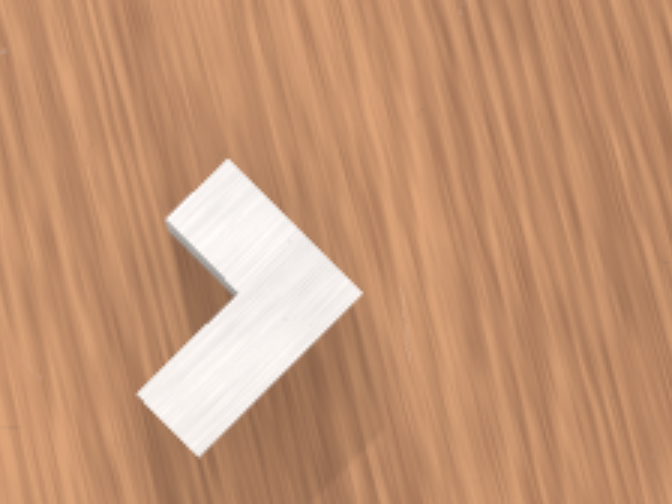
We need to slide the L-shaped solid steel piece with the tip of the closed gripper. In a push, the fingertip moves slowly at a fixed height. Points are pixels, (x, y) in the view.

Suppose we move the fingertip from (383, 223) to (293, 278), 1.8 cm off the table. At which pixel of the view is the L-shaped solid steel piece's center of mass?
(243, 309)

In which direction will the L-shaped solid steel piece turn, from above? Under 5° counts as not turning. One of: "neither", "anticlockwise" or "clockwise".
neither
